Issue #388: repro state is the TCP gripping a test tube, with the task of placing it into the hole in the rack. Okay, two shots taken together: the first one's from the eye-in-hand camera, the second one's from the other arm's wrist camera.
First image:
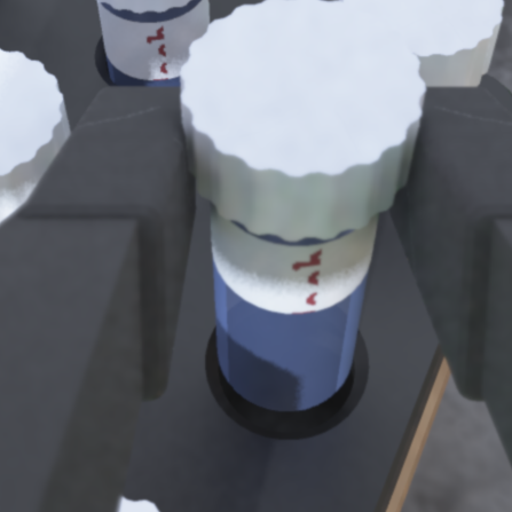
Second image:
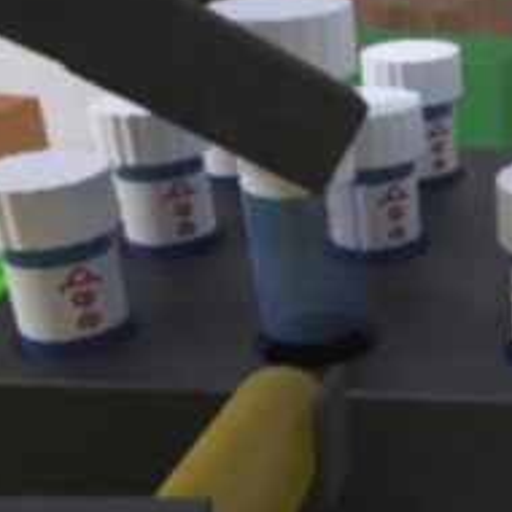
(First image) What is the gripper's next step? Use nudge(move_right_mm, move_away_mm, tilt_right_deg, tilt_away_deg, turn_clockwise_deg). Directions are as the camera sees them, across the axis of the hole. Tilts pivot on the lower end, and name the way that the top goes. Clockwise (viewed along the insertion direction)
nudge(0.3, -0.1, 0, 0, 0)
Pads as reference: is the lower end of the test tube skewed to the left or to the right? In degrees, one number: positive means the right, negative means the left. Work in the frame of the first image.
0
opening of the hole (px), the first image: (286,360)
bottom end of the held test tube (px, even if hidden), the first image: (285,350)
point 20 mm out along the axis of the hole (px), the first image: (291,279)
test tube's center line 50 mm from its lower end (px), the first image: (301,85)
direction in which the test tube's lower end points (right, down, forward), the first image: [-0.01, 0.64, 0.76]
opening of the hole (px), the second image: (317,339)
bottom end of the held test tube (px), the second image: (316,324)
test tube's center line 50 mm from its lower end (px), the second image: (276,11)
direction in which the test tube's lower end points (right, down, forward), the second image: [0.02, 0.88, 0.48]
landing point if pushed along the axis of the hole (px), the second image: (317,338)
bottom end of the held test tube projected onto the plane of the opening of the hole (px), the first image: (284,359)
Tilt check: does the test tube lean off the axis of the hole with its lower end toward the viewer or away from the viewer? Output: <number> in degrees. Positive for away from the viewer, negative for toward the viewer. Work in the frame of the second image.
0
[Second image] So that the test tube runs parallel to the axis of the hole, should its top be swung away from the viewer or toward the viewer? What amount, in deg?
0 degrees
